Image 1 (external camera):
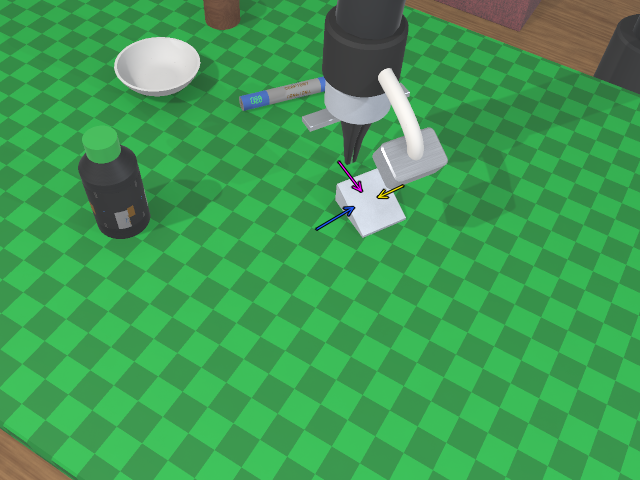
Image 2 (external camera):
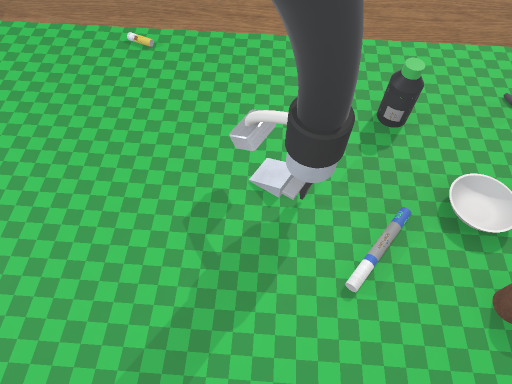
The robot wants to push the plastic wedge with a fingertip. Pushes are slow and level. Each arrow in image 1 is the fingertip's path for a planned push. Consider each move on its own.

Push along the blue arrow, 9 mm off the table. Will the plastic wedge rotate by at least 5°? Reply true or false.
false

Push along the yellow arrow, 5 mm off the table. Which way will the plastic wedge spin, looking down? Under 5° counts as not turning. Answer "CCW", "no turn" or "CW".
no turn
